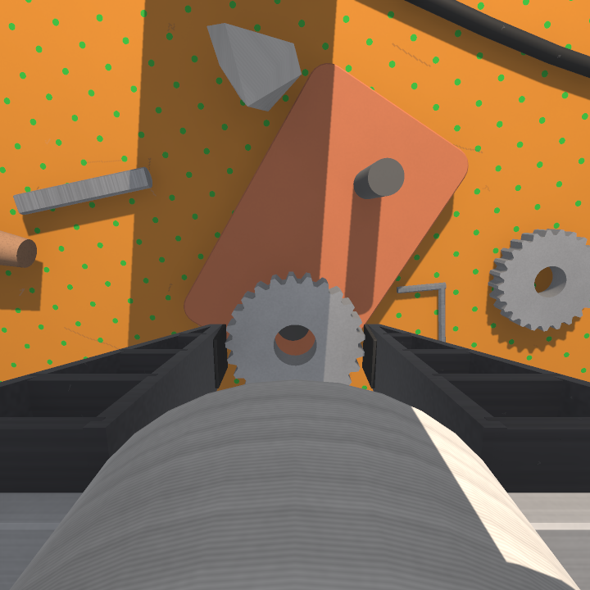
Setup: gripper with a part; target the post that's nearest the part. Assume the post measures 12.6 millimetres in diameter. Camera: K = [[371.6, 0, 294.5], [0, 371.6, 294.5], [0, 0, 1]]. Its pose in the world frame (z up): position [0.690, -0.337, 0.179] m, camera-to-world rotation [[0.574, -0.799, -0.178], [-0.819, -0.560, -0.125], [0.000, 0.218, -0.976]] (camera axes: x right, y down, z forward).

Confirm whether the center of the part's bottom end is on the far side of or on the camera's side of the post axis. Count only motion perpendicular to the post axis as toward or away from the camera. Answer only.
far side
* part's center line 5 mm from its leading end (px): (295, 341)
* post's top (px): (293, 324)
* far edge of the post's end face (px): (292, 340)
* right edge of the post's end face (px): (309, 325)
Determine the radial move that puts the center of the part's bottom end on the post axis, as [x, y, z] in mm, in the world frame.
[2.2, 2.5, 0.0]
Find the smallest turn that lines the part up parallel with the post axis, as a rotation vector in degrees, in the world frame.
[0, 0, 0]
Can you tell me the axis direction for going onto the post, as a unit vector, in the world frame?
[0.00, 0.00, -1.00]
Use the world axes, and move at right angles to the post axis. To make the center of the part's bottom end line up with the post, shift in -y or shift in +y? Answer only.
+y
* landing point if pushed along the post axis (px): (295, 333)
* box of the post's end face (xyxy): [276, 308, 309, 340]
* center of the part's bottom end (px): (295, 336)
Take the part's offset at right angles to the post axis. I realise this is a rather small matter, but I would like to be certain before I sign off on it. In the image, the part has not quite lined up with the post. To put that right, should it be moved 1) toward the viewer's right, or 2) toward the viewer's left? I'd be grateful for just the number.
2
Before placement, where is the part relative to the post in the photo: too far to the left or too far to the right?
It's too far to the right.
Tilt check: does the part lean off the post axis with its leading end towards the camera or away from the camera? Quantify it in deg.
0.0°
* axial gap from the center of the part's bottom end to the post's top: 4.0 mm
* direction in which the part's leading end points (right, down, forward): [0.00, -0.22, 0.98]
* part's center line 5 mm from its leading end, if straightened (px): (295, 341)
